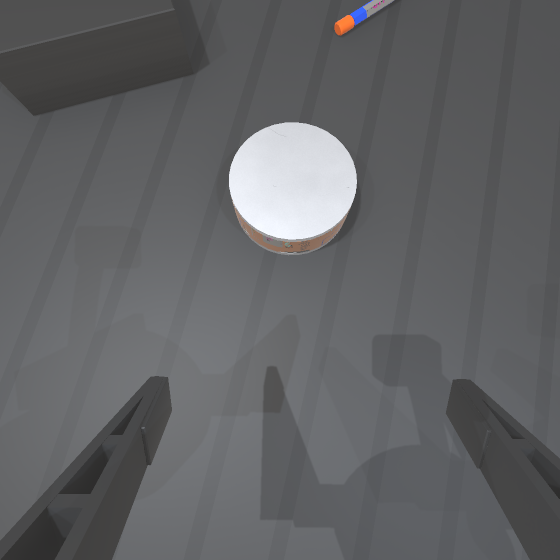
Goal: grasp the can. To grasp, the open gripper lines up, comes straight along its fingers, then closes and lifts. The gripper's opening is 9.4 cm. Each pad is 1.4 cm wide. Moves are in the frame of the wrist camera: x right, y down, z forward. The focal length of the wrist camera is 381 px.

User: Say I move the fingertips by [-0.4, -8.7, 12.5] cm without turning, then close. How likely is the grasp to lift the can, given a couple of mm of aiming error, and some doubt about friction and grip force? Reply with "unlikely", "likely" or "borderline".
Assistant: borderline

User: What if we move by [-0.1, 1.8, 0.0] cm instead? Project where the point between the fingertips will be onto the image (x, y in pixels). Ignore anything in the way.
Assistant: [307, 448]

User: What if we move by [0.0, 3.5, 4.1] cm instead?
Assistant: [302, 445]
